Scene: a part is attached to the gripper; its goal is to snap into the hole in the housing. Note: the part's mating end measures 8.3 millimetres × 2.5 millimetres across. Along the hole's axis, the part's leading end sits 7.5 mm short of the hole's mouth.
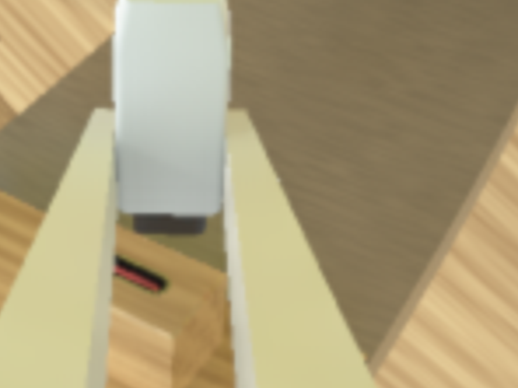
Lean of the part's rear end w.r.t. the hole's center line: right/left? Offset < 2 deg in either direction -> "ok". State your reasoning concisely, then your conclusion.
Tip at (169, 228)
30 mm back along its center line: (172, 33)
If it were straight, that would be at (176, 26)
The difference has a component of 3.9 px left
At about 10.09 px/mm, that's 3.9 / 10.09 = 0.4 mm
Its rear end leans asin(0.4 / 30) = 1° that way, so its tip points right
Answer: ok
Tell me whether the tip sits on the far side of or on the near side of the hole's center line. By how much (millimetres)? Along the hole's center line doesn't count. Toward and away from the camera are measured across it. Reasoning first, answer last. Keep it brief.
Tip at (169, 228), hole at (134, 273)
Gap along the axis ≈ 7.5 mm
Pushed straight in, it lands at (167, 269)
Its miss has a component of 4.7 px to the far side
Scale that way ≈ 6.1 px/mm
Offset = 4.7 / 6.1 = 0.8 mm
Answer: far side, 0.8 mm
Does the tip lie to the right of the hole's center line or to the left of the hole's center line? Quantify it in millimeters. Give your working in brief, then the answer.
Tip at (169, 228), hole at (134, 273)
Gap along the axis ≈ 7.5 mm
Pushed straight in, it lands at (167, 269)
Its miss has a component of 33.5 px right
Scale that way ≈ 8.61 px/mm
Offset = 33.5 / 8.61 = 3.9 mm
Answer: right, 3.9 mm
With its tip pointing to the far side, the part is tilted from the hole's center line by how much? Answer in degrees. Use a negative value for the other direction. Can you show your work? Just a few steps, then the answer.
If it were straight, the part would be seen about 43° from end-on
It's seen about 41° from end-on
Its rear end leans 43 - 41 = 2° to the near side, so its tip points to the far side
Answer: 2
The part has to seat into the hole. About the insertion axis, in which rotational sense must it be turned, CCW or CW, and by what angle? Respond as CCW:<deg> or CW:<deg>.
CW:32
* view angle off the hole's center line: 41 deg
